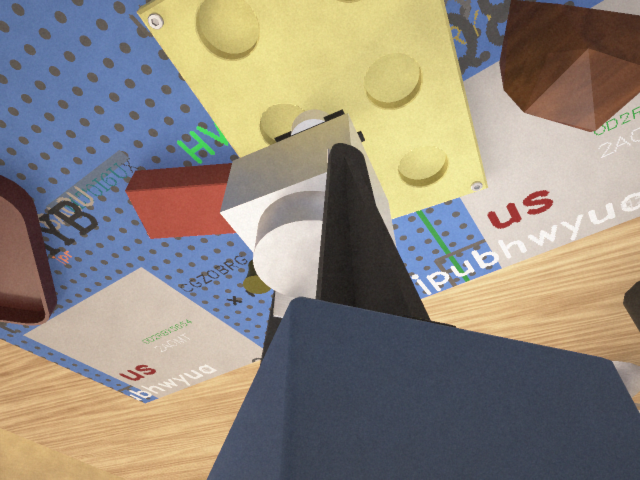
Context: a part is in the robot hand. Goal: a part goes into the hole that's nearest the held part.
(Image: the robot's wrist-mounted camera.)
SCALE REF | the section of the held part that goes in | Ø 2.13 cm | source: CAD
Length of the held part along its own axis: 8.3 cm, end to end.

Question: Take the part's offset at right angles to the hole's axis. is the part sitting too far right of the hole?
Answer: yes
